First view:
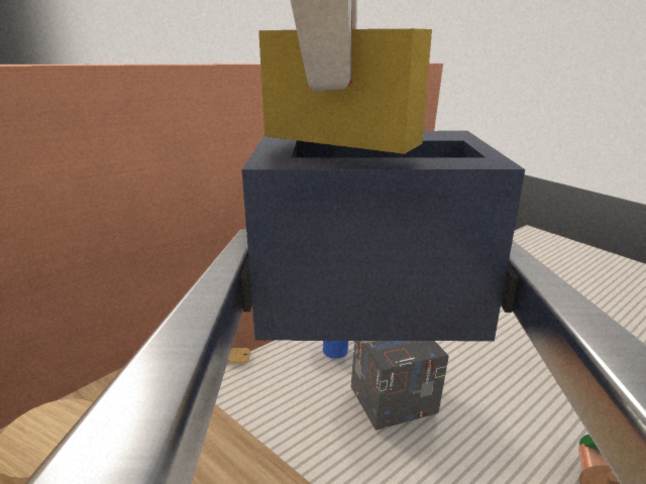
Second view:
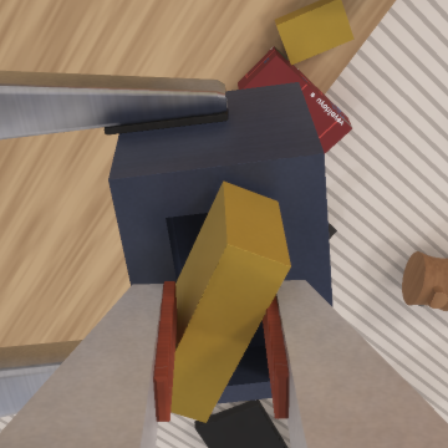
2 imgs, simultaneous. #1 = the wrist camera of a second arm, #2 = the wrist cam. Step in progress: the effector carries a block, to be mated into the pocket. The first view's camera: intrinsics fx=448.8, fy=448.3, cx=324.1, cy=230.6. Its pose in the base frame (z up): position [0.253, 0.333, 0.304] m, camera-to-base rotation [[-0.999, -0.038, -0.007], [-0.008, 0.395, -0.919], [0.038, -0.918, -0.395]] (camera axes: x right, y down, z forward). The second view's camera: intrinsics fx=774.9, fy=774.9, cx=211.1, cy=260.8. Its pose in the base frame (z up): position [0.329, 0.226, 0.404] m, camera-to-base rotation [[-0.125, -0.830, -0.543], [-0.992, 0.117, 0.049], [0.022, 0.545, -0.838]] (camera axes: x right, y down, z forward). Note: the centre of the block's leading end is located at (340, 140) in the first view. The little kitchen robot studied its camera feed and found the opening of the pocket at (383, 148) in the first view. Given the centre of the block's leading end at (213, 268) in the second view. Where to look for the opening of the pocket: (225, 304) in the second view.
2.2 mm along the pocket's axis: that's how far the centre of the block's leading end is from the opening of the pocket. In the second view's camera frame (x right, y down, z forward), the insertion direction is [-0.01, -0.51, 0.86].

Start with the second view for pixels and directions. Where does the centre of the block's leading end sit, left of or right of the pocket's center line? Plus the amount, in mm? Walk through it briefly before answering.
Leading end at (213, 268), pocket at (225, 304)
Gap along the axis ≈ 2.2 mm
Pushed straight in, it lands at (213, 262)
Its miss has a component of 10.1 px left
Scale that way ≈ 5.18 px/mm
Offset = 10.1 / 5.18 = 1.9 mm
Answer: Left, 1.9 mm
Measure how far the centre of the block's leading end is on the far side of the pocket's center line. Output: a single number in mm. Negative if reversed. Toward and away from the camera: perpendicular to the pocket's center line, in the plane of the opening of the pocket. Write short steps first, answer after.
The second view: leading end at (213, 268), pocket at (225, 304)
The first view: leading end at (340, 140), pocket at (383, 148)
Let g be the gap along the axis, d the offset away from the second view's camera, and s the offset to the right in the second view
s ≈ -1.9 mm
In the second view it looks -6.9 mm out along the axis: 0.56 g + 0.83 d + 0.01 s = -6.9
In the first view it looks 1.6 mm out along the axis: 0.97 g + 0.01 d + 0.22 s = 1.6
Solving: g = 2.2 mm, d = -9.8 mm
Answer: -9.8
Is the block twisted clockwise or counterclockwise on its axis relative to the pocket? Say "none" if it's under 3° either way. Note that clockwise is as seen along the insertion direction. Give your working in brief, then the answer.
Across its leading end, its midline runs from (187, 258) to (239, 277)
Matched to the pocket, that would run from (185, 271) to (241, 264)
So it's rolled about 30° clockwise
Answer: Clockwise
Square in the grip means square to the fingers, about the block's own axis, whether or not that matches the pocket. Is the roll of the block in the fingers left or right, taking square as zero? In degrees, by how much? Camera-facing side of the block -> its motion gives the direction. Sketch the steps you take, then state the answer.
Across its leading end, its midline runs from (187, 258) to (239, 277)
Square in the fingers, that would run from (185, 268) to (241, 267)
So it's rolled about 24° right
Answer: Right, 24°
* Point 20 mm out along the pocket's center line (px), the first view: (388, 54)
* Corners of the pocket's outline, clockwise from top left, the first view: (296, 140), (463, 140), (486, 157), (291, 157)
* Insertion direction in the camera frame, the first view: [0.00, 0.92, 0.40]
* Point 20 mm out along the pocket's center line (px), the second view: (228, 368)
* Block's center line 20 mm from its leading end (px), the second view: (215, 330)
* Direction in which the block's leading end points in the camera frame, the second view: [-0.01, -0.51, 0.86]
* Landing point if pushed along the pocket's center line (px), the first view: (340, 149)
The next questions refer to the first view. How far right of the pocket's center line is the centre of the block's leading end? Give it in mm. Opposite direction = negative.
-9.8
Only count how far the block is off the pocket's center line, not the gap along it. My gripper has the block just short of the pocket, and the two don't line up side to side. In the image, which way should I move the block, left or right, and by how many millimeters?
Right, 9.8 mm
